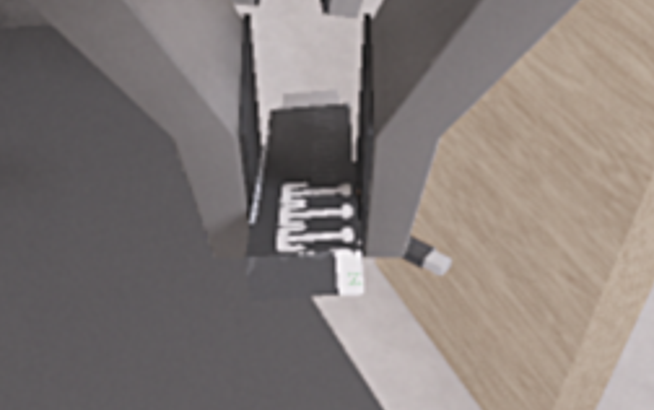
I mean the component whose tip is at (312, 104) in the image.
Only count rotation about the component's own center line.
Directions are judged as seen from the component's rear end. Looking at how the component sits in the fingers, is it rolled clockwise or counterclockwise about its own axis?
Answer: Counterclockwise
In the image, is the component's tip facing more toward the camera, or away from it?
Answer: Away
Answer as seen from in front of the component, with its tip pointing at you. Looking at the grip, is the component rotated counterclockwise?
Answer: No
